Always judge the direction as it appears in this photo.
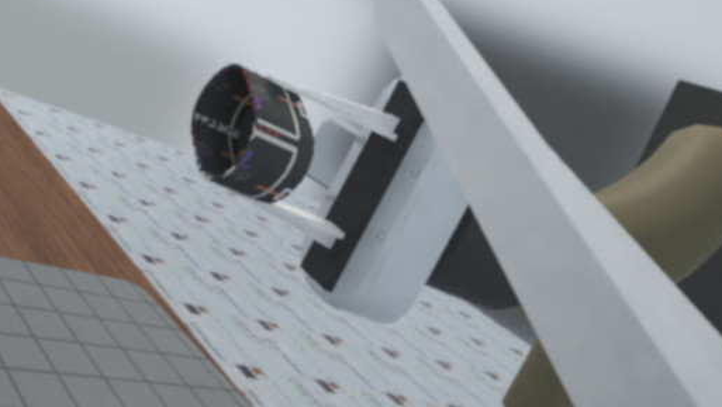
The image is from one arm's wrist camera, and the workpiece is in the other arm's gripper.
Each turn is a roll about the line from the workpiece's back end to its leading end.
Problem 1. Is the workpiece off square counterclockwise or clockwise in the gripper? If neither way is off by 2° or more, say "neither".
Clockwise
